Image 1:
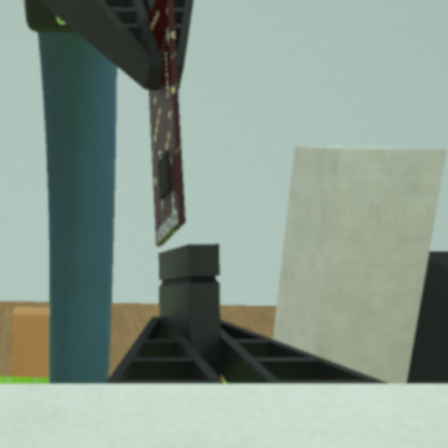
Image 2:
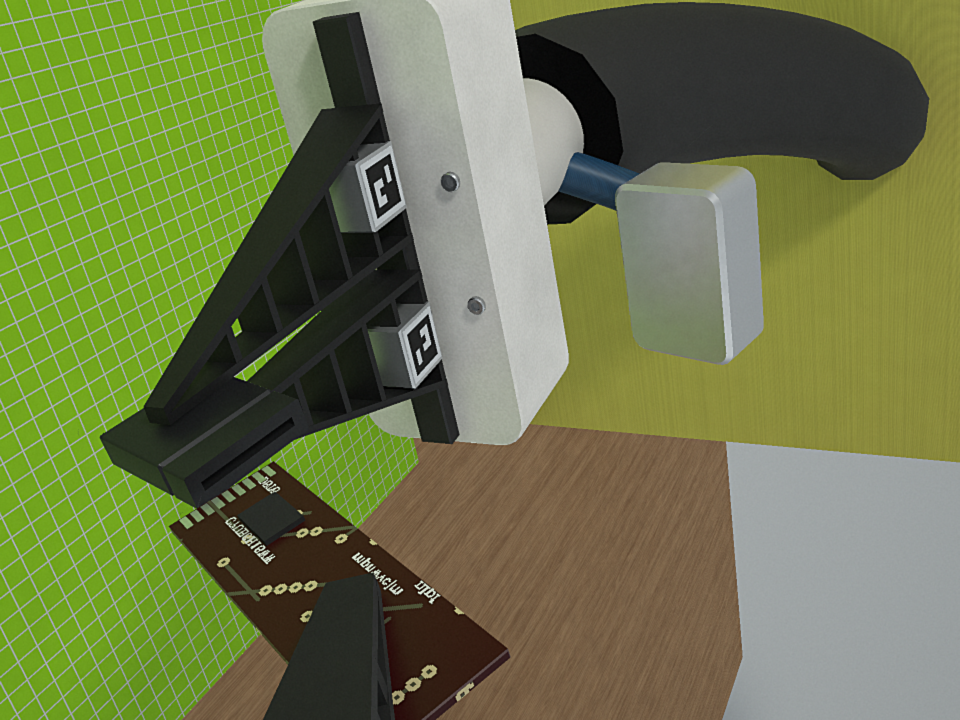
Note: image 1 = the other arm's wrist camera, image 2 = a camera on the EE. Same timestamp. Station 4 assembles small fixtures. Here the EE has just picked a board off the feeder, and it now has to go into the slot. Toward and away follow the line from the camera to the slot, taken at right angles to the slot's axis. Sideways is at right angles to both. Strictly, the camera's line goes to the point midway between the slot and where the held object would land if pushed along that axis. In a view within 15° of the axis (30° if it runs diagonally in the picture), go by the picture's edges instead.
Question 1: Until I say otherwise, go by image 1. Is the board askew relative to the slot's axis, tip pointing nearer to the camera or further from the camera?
nearer

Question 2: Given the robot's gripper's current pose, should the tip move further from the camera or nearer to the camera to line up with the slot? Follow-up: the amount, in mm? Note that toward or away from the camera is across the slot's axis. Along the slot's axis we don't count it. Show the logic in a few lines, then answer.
Image 1: tip at (170, 235), slot at (186, 248)
Image 2: tip at (223, 495), slot at (249, 452)
Let g be the gap along the axis, d the offset away from image 1's camera, and s the offset to the right in image 1
s ≈ -3.9 mm
In image 1 it looks 3.4 mm out along the axis: 1.0 g - 0.07 d = 3.4
In image 2 it looks 8.4 mm across the axis (down is positive): 0.62 d - 0.79 s = 8.4
Solving: g = 4.0 mm, d = 8.6 mm
Final answer: nearer, 8.6 mm

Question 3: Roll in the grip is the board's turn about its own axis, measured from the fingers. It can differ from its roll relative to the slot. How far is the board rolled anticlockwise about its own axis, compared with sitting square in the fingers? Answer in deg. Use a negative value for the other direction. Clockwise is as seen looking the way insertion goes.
+2

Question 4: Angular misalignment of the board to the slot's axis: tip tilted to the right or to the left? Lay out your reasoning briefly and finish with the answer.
Tip at (170, 235)
50 mm back along its center line: (160, 54)
If it were straight, that would be at (167, 36)
The difference has a component of 7.5 px to the left
At about 3.96 px/mm, that's 7.5 / 3.96 = 1.9 mm
Its back end leans asin(1.9 / 50) = 2° that way, so its tip points to the right
Final answer: right
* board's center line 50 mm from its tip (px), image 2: (375, 640)
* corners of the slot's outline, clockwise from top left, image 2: (201, 482), (291, 416), (294, 425), (205, 491)
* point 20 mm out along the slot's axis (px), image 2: (320, 483)
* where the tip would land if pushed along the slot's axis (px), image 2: (210, 489)
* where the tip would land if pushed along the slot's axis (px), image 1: (170, 251)
